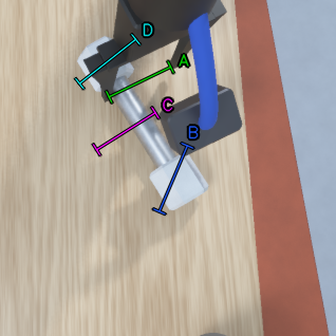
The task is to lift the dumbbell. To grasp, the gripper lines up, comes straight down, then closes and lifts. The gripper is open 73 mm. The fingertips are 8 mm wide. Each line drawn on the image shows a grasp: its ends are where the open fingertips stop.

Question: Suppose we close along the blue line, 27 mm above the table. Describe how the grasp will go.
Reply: It slips out of the fingers as they lift.
